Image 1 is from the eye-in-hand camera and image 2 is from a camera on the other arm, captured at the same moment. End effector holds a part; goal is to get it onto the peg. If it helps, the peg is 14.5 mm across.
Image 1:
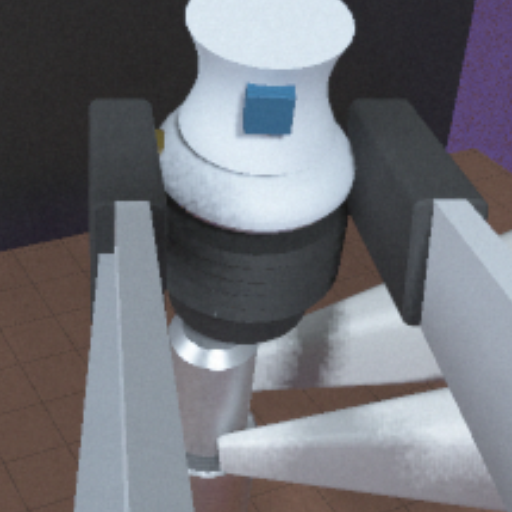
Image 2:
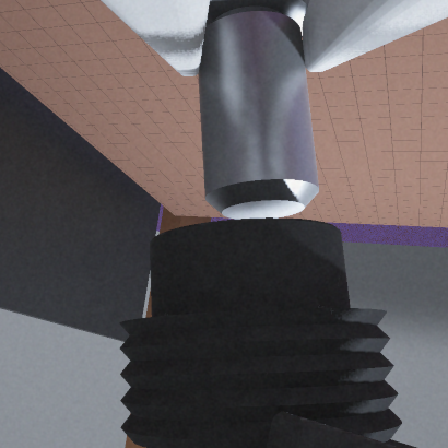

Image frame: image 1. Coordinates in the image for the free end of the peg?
(214, 325)
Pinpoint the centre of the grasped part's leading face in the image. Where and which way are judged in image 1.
(237, 291)
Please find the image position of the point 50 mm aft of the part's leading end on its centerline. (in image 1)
(268, 30)
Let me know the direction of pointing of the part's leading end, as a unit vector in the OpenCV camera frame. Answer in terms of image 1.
[-0.03, 0.78, 0.63]
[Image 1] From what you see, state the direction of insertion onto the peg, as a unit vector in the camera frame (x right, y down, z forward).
[-0.03, 0.78, 0.63]
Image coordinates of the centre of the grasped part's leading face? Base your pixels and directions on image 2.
(243, 238)
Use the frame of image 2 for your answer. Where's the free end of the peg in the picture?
(262, 210)
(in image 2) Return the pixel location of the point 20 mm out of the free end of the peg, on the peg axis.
(276, 374)
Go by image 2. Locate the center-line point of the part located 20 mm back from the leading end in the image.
(256, 416)
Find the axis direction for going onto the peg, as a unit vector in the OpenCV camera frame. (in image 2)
[-0.03, -0.96, 0.28]
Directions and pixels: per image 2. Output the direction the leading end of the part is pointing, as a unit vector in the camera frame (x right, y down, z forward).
[-0.03, -0.96, 0.28]
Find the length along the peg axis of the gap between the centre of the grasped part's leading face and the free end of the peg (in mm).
4 mm
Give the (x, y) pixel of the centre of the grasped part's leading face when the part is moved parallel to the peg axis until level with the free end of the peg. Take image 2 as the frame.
(240, 204)
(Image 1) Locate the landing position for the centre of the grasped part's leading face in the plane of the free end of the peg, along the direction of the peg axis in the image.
(235, 309)
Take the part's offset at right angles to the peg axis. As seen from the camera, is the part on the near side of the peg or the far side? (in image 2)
near
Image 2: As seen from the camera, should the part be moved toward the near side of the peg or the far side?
far
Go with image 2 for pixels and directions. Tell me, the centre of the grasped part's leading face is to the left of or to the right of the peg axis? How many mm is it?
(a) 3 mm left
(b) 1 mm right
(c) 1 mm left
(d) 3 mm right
a
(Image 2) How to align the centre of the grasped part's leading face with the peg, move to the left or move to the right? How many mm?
Right, 3 mm
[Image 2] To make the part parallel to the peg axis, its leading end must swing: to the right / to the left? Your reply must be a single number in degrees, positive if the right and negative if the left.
0
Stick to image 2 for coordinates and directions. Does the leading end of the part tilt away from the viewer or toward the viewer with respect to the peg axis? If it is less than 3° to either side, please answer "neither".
neither
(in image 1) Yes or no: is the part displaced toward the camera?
No
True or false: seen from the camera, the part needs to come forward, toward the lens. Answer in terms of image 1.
True
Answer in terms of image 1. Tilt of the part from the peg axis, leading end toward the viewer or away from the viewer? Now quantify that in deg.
0°
